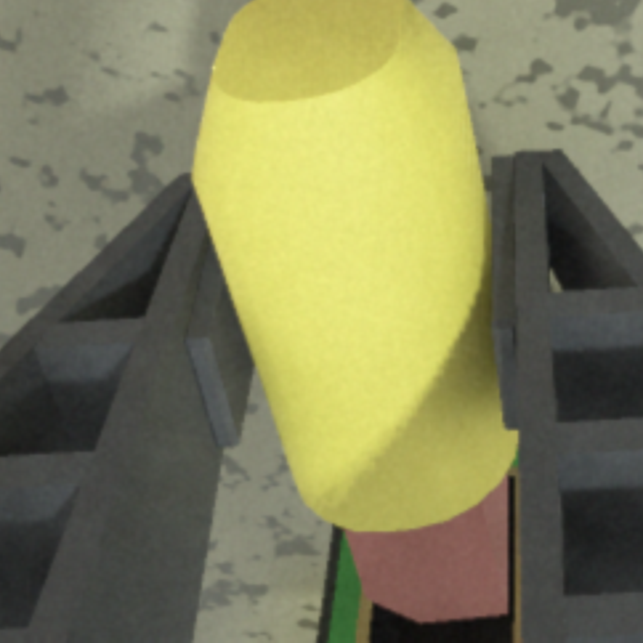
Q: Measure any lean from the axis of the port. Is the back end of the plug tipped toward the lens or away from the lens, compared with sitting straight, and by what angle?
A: Away from the lens, 4°
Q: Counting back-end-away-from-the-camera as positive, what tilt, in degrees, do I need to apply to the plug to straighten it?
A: -4 degrees
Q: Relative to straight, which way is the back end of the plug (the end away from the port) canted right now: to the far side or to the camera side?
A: Far side
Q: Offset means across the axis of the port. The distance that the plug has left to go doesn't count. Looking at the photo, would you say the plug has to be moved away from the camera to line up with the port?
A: No
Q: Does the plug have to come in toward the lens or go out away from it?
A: in
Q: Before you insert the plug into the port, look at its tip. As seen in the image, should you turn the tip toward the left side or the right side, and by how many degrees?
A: The left side, 4 degrees
